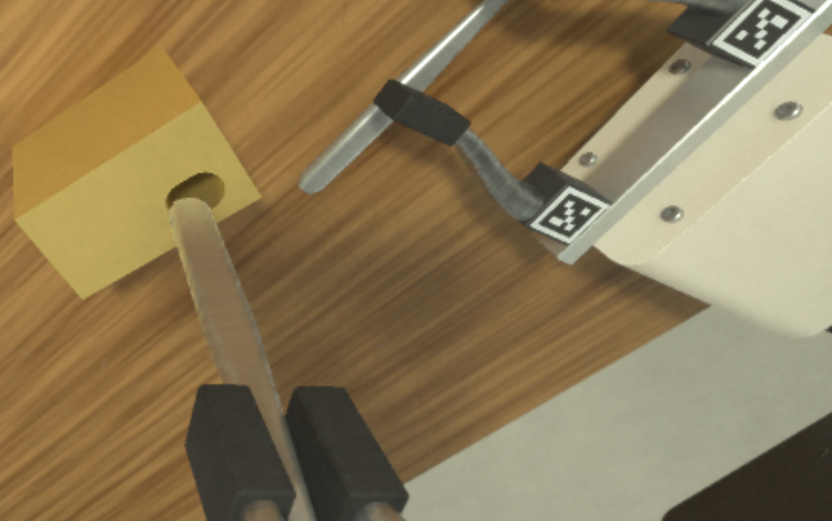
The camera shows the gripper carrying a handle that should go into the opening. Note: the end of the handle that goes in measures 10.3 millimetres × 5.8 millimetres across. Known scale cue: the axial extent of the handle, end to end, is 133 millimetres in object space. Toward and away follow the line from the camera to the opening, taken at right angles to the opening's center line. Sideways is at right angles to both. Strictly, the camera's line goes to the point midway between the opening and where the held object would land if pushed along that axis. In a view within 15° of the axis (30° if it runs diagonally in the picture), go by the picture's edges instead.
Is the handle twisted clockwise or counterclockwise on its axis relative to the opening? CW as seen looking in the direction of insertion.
Clockwise
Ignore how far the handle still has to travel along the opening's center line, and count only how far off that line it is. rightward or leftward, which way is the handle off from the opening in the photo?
leftward
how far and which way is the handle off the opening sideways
3 mm left
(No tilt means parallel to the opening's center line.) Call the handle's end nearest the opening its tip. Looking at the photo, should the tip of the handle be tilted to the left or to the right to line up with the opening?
To the left.
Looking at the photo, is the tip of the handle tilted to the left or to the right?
To the right.
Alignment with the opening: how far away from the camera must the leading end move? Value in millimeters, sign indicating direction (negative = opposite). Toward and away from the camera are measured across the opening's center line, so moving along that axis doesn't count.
12
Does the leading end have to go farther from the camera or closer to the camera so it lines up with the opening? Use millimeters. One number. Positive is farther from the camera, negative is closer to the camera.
12
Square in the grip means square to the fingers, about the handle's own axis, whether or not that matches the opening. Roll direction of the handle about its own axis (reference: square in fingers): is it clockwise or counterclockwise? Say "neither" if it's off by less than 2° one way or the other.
Counterclockwise
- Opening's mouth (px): (195, 196)
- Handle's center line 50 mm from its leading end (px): (233, 340)
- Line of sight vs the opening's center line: 33°
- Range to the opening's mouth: 20.0 cm
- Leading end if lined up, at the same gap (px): (214, 232)
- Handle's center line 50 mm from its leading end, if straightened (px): (248, 333)
